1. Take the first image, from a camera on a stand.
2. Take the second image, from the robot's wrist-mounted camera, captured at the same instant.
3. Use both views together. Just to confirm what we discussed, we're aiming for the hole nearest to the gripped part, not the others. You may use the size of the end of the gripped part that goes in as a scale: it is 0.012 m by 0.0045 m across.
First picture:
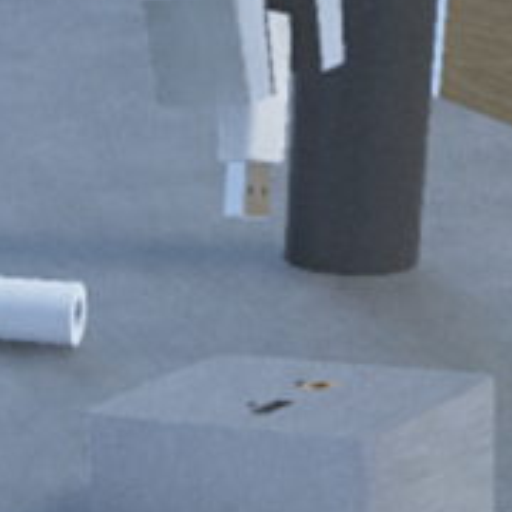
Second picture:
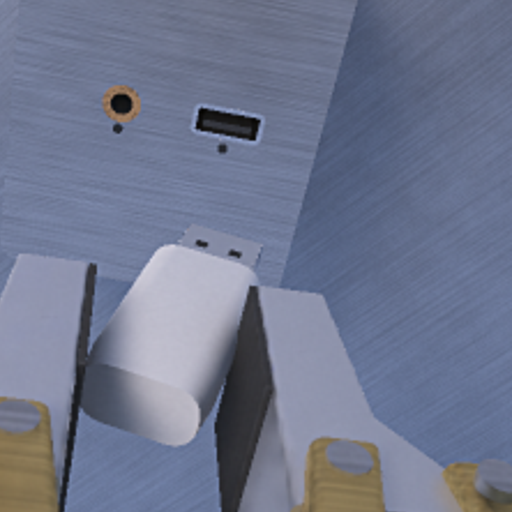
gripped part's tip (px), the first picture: (247, 216)
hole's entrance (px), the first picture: (271, 407)
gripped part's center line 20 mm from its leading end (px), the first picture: (252, 124)
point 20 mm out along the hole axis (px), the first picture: (268, 320)
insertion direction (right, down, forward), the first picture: [0.10, 0.95, 0.30]
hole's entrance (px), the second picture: (227, 124)
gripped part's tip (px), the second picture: (224, 245)
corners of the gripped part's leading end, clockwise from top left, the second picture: (190, 222), (263, 243), (257, 268), (186, 246)
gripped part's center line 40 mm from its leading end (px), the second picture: (146, 388)
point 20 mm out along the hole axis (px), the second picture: (222, 165)
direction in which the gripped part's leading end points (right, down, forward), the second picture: [0.30, -0.46, 0.84]
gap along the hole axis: 43.4 mm
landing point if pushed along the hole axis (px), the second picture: (234, 140)
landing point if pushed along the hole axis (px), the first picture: (255, 408)
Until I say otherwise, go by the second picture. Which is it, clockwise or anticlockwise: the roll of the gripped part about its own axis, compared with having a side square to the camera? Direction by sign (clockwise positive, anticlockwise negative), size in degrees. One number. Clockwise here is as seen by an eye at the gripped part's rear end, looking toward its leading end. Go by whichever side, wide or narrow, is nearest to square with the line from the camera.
-14
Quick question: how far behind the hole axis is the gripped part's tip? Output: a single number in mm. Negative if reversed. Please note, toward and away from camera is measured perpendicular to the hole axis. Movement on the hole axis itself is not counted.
3.2
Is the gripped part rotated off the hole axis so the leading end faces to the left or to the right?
right
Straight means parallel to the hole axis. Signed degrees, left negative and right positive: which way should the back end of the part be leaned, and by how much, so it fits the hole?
+11°
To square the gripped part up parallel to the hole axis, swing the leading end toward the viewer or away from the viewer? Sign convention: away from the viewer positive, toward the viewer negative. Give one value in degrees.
-1
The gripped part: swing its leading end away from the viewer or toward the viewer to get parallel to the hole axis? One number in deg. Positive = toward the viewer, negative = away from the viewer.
1
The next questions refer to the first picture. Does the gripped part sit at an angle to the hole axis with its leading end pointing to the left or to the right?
left
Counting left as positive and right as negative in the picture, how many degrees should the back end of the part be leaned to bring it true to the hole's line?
6°
